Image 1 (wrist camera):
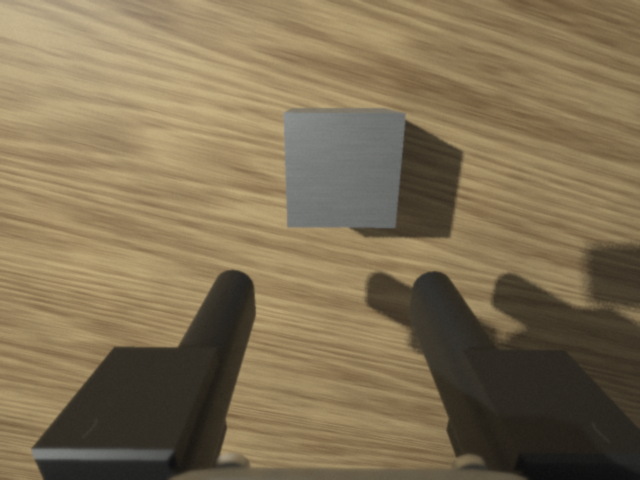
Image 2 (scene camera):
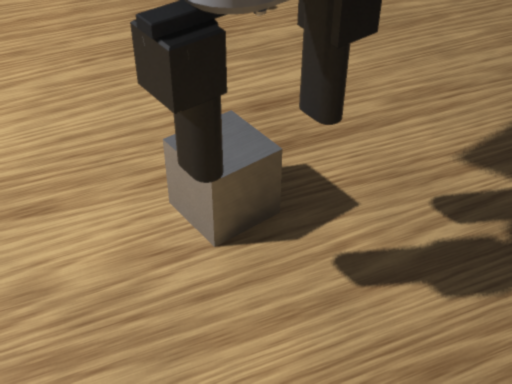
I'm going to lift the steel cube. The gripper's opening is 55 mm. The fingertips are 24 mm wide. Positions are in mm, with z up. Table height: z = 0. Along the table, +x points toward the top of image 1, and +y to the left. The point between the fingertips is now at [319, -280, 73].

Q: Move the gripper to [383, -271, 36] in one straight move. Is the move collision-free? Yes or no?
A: No

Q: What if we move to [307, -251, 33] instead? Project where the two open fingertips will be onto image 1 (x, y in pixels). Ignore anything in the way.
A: [208, 275] and [325, 276]

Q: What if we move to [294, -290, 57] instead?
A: [288, 330] and [418, 331]

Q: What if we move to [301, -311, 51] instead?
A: [337, 308] and [465, 309]

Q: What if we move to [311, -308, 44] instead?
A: [331, 281] and [456, 282]

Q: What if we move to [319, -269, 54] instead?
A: [234, 274] and [370, 275]

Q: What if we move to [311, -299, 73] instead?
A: [306, 318] and [458, 319]

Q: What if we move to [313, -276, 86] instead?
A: [237, 337] and [405, 338]
